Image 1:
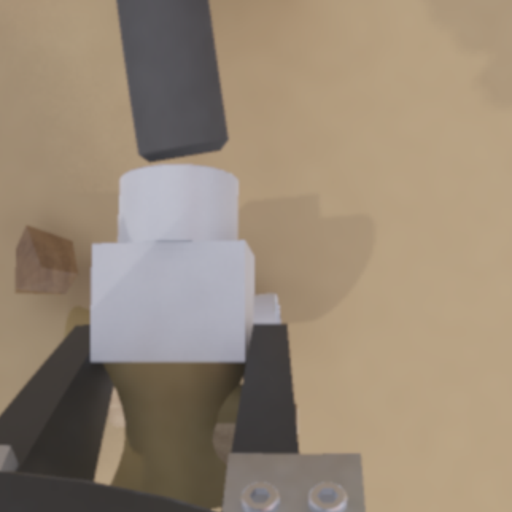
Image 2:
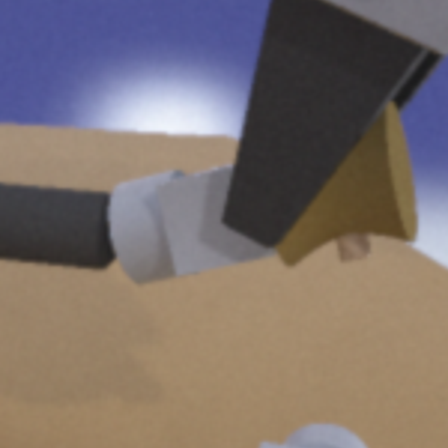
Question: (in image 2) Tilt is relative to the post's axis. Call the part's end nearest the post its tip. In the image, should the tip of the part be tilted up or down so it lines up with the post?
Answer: up
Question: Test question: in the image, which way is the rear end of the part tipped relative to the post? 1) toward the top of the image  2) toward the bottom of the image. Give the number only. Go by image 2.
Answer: 1
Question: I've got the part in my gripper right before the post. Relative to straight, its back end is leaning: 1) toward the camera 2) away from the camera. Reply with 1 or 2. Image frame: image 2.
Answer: 1
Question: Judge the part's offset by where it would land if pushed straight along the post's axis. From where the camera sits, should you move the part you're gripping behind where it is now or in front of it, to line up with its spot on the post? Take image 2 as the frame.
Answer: Behind
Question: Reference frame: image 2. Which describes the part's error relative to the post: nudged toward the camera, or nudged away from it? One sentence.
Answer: It's nudged toward the camera.
